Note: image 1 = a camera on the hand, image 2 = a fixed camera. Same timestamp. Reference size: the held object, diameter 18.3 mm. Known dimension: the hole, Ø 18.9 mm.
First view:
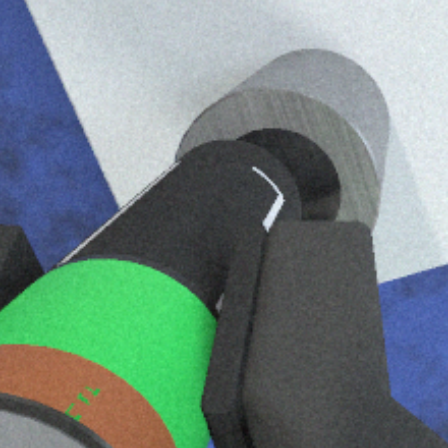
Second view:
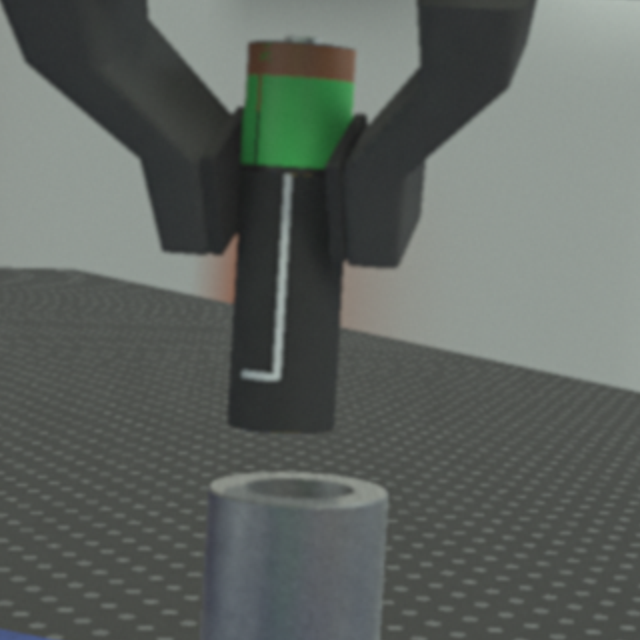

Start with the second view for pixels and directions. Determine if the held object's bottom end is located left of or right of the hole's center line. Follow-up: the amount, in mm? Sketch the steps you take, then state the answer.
Tip at [280, 427], hole at [299, 488]
Gap along the axis ≈ 10.0 mm
Pushed straight in, it lands at [277, 485]
Its miss has a component of 21.9 px left
Scale that way ≈ 5.91 px/mm
Offset = 21.9 / 5.91 = 3.7 mm
Answer: left, 3.7 mm
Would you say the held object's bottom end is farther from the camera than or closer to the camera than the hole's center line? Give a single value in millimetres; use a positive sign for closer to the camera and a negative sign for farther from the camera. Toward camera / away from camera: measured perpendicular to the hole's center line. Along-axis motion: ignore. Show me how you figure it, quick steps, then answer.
The second view: tip at [280, 427], hole at [299, 488]
The first view: tip at [233, 206], hole at [276, 192]
Let g be the gap along the axis, d the offset away from the second view's camera, and s the offset to the right in the second view
s ≈ -3.7 mm
In the second view it looks 10.2 mm out along the axis: 0.98 g + 0.18 d = 10.2
In the first view it looks -4.0 mm across the axis (right is positive): -0.73 d + 0.69 s = -4.0
Solving: g = 10.0 mm, d = 2.0 mm
Answer: -2.0
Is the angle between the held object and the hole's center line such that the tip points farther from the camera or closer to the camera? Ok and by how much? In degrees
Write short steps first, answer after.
If it were straight, the held object would be seen about 81° from end-on
It's seen about 81° from end-on
Its back end leans 81 - 81 = 0°
Answer: 0 deg
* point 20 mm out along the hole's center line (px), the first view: [250, 237]
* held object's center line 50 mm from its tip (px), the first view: [92, 399]
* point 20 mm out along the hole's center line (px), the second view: [305, 371]
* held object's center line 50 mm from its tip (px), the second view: [297, 134]
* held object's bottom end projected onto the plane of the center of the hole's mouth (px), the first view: [247, 186]
